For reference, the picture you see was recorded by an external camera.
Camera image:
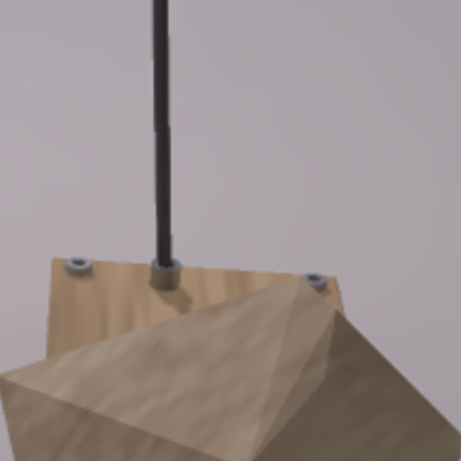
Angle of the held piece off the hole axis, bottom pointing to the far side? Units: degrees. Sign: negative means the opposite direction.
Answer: -4

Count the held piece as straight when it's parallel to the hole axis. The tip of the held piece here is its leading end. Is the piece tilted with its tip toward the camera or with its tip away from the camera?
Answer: It's tilted 4° with its tip toward the camera.

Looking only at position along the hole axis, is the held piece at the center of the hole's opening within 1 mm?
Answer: Yes

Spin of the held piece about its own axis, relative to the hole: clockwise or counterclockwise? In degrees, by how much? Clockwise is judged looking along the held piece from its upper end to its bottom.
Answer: Can't tell exactly from this view: probably between 15° clockwise and 58° counterclockwise. I'd look again from closer, or from another side.

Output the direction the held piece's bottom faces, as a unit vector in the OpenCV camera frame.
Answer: [0.00, 0.92, 0.38]

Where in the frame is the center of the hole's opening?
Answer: (166, 263)

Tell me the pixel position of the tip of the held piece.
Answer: (164, 262)

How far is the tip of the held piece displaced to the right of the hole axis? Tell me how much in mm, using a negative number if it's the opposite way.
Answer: -0.5

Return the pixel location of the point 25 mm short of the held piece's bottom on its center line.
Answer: (162, 145)

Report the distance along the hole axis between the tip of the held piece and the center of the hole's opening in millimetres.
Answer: 0.3 mm

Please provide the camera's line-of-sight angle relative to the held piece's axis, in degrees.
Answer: 68

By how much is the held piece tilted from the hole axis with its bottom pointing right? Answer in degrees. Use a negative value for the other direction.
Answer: 6

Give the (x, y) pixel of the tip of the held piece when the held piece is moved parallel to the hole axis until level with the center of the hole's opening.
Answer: (164, 263)
